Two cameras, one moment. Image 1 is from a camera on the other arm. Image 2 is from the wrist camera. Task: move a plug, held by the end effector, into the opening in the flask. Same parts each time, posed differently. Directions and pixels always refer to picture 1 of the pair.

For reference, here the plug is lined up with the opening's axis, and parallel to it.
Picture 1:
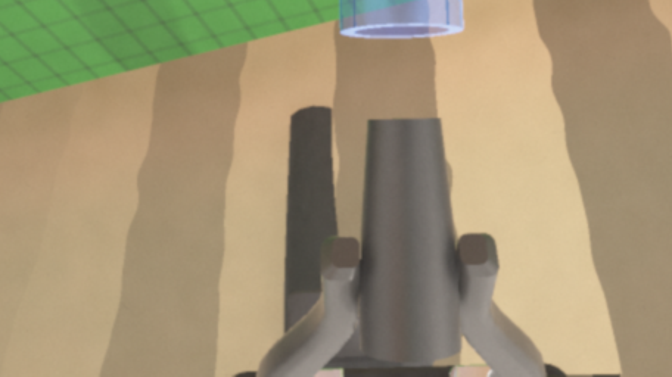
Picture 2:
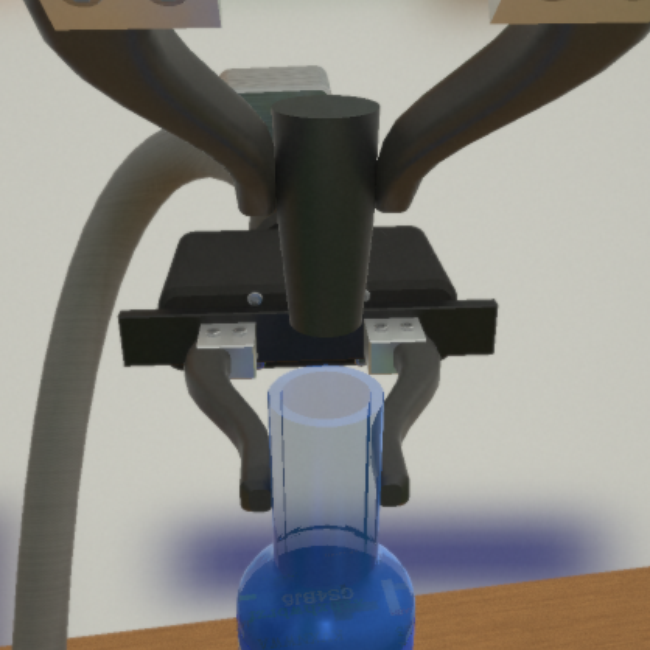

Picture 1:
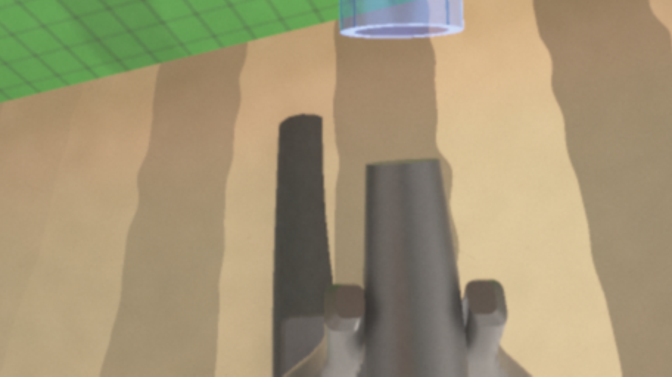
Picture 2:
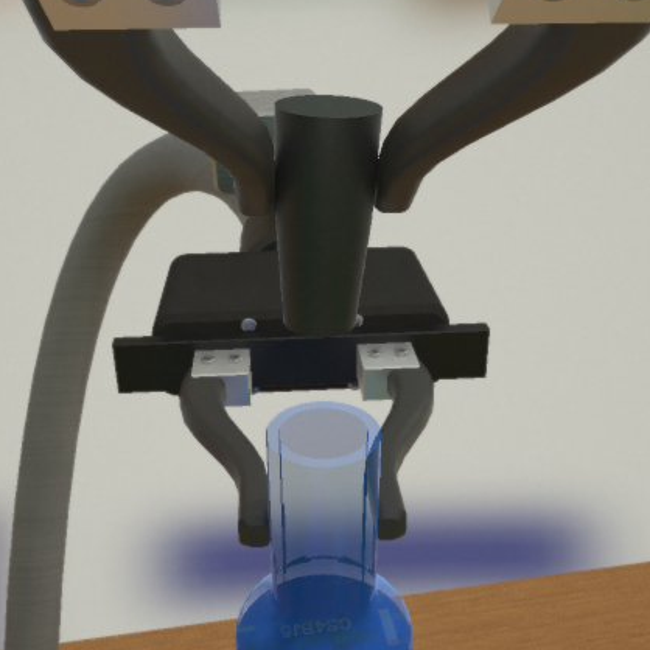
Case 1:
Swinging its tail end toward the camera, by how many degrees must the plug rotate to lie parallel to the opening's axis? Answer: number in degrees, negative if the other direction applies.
0

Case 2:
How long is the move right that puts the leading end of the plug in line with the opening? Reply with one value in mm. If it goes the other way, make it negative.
+0.5

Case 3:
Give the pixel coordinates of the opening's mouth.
(401, 31)

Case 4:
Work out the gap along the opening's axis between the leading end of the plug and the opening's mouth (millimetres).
24.8 mm

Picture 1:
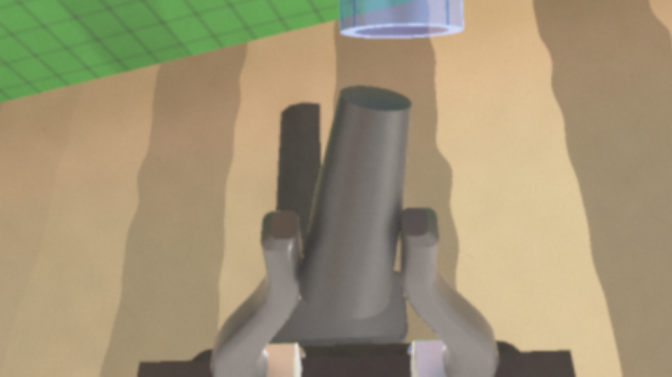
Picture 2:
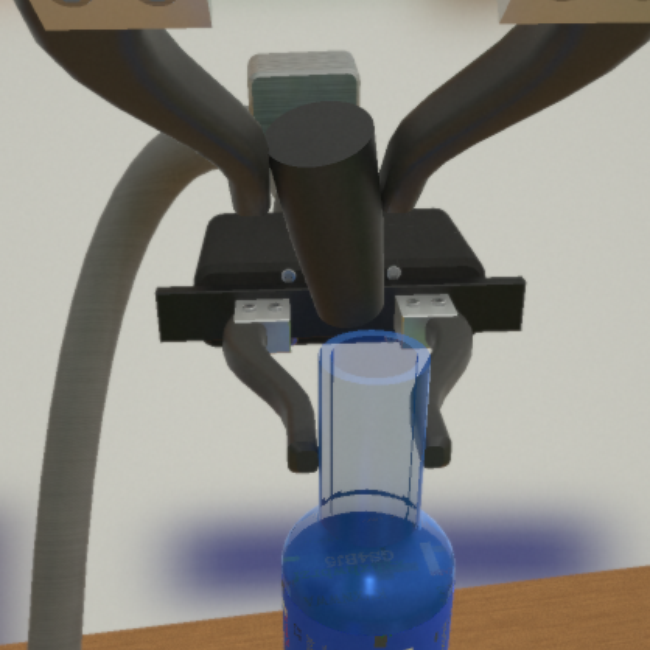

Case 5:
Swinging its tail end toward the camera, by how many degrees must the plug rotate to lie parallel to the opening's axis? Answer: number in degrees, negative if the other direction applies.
+20

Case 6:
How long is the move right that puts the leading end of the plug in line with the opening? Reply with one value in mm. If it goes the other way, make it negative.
+5.4

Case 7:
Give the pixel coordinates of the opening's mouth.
(401, 31)

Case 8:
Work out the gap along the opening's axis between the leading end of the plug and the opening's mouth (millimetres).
12.8 mm

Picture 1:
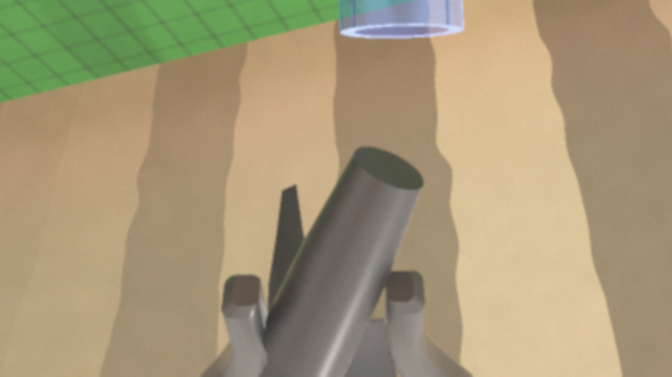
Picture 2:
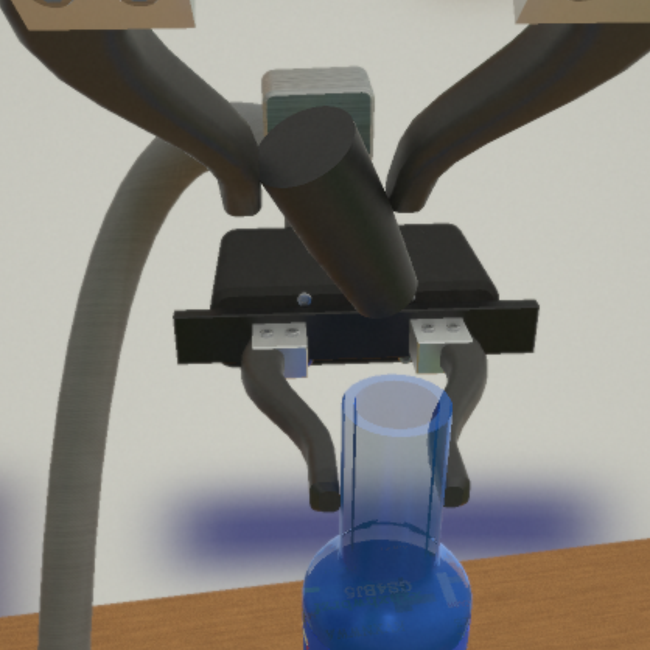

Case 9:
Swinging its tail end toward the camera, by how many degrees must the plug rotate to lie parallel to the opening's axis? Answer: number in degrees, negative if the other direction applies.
+22

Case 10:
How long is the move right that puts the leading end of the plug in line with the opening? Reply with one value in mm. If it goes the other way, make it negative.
+3.1

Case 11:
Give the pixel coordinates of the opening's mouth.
(401, 31)

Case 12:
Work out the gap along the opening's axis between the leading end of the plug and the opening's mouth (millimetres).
25.7 mm

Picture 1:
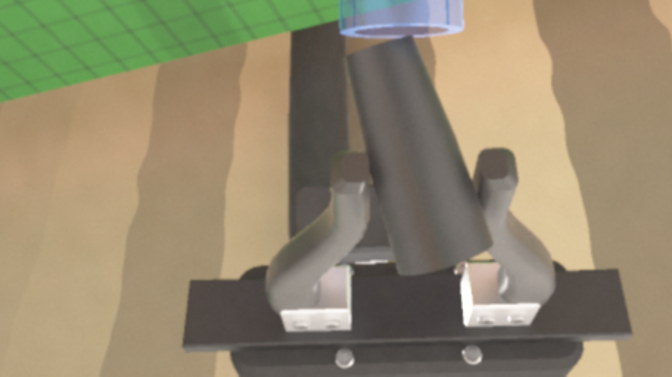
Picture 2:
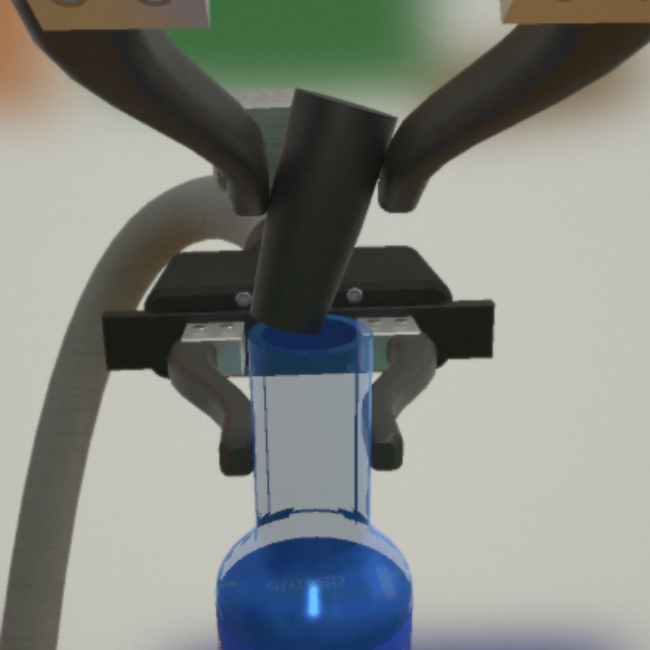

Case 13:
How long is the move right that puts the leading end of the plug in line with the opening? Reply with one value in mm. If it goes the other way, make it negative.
+4.6

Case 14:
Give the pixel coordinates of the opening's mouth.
(401, 31)

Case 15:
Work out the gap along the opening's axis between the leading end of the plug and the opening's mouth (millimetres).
2.9 mm

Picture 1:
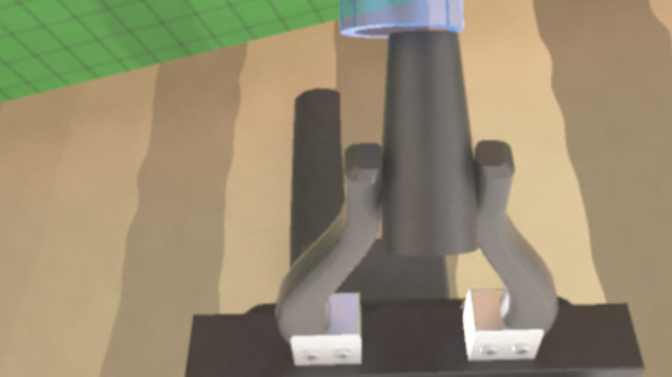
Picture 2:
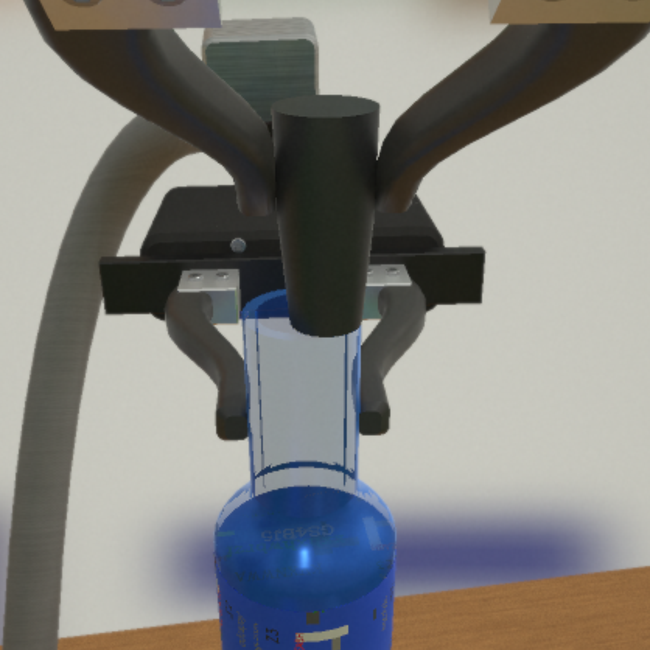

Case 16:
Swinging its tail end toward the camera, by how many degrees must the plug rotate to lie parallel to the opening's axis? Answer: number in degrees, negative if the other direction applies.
0

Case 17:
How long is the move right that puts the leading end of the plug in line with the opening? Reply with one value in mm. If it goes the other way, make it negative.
-4.3

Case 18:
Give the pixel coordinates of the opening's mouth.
(401, 31)

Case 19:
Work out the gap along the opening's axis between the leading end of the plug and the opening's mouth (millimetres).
0.2 mm
